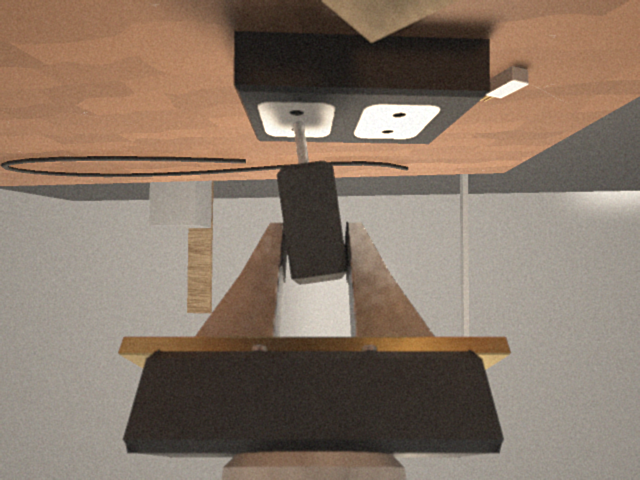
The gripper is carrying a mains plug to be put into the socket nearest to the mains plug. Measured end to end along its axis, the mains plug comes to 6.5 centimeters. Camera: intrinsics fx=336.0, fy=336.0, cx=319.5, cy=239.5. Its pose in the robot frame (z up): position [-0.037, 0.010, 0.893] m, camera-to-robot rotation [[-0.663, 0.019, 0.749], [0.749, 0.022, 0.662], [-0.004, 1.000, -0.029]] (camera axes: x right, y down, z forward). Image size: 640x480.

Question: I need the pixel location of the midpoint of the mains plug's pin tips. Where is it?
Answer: (299, 130)
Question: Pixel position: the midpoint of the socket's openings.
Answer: (297, 122)
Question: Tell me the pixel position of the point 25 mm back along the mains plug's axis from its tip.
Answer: (307, 187)
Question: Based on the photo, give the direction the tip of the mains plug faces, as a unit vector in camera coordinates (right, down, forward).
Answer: [-0.14, -0.99, 0.00]
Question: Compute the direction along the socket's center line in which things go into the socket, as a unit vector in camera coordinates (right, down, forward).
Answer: [0.00, -1.00, 0.03]
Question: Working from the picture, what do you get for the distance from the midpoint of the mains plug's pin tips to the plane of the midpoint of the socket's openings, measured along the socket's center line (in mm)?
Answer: 3
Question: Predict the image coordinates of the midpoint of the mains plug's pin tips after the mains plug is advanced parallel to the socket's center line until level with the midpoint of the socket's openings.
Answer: (299, 124)
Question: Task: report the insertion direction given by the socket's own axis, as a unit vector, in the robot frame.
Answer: [0.00, 0.00, -1.00]
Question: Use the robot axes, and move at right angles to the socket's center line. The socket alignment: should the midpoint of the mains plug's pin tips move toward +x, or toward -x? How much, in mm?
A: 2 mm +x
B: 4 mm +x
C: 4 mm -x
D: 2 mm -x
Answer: D
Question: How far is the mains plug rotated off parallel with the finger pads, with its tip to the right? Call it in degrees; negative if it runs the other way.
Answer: -8
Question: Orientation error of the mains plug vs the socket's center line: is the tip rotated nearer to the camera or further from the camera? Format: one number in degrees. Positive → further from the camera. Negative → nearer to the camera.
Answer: -1
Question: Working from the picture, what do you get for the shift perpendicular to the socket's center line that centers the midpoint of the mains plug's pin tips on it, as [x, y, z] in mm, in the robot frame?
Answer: [-1.9, -2.8, 0.0]
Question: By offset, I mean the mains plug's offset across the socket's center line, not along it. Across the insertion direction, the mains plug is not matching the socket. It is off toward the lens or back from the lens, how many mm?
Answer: Back from the lens, 3 mm.
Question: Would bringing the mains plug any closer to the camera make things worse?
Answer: No
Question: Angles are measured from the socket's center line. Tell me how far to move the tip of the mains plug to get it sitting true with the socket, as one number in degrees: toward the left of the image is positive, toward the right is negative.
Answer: -8°
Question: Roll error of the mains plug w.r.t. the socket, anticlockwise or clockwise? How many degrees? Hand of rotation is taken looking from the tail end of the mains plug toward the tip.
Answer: 3° anticlockwise
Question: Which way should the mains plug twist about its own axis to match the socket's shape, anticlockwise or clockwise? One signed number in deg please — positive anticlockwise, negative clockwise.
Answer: -3
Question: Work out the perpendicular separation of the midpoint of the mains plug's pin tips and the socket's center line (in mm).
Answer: 3
